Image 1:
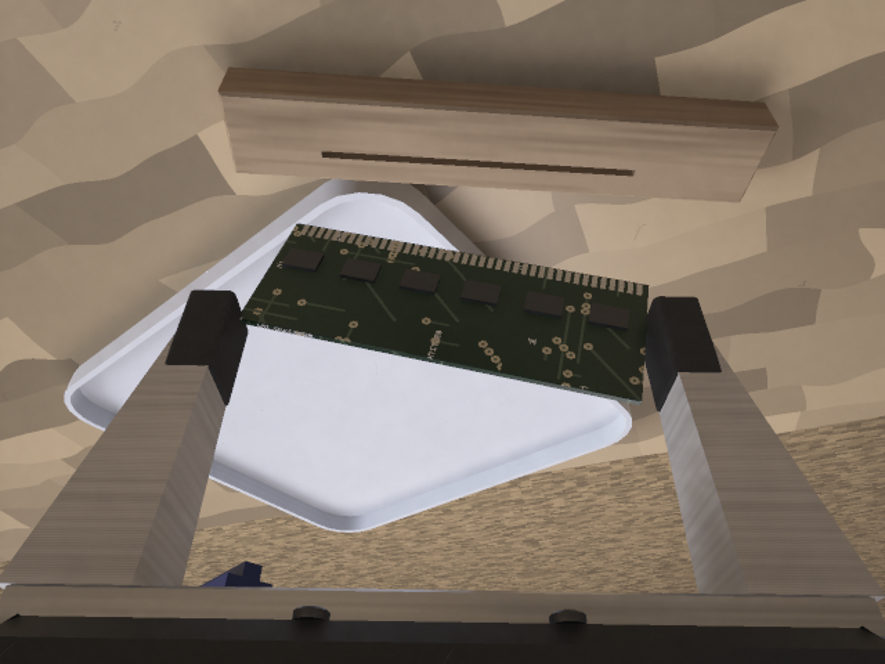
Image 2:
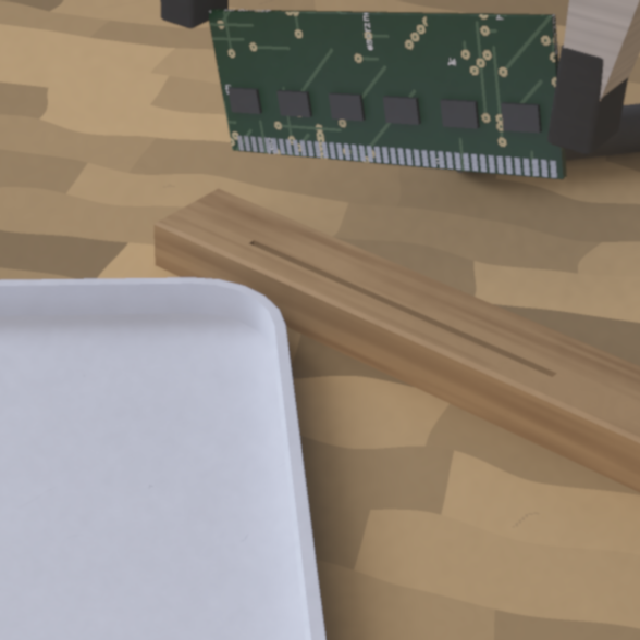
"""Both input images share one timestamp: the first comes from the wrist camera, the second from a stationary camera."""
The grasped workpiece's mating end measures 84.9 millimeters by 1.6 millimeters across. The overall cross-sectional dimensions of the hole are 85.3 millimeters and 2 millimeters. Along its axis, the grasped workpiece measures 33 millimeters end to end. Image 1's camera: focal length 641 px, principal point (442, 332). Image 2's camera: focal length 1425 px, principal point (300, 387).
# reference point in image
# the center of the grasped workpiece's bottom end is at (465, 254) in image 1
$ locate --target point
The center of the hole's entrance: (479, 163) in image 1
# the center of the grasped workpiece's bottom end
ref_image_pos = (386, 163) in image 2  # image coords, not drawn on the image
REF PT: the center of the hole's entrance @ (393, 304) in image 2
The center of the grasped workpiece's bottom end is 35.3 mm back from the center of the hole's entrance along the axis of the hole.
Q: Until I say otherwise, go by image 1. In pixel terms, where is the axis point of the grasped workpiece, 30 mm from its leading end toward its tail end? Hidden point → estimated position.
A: (433, 349)
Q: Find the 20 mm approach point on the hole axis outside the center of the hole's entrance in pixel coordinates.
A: (481, 211)
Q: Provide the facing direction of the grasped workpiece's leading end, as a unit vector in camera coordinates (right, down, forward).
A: [0.25, -0.73, 0.64]
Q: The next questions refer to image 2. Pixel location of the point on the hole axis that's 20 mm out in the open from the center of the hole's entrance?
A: (400, 229)
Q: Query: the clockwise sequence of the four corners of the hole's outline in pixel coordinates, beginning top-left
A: (253, 245), (258, 242), (550, 370), (545, 374)
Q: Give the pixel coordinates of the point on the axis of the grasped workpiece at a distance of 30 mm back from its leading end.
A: (369, 26)
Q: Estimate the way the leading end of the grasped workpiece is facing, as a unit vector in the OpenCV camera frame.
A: [0.15, 0.87, 0.47]
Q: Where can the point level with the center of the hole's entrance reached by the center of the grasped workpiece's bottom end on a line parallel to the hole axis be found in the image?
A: (376, 299)
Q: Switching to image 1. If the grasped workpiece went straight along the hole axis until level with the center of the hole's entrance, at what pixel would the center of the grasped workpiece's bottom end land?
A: (463, 166)
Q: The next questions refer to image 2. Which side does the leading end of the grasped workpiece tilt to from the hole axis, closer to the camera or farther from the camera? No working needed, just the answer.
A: closer
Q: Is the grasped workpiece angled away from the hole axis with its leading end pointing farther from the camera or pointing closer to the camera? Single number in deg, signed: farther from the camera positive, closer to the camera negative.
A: -7
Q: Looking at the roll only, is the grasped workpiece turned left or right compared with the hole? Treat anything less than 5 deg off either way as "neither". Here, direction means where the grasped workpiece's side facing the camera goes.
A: neither
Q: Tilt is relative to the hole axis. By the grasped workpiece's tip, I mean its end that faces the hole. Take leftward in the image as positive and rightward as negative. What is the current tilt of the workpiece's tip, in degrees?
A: -11°
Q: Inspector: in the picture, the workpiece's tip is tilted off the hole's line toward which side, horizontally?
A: Right
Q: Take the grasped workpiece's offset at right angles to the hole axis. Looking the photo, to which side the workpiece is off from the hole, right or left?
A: Left
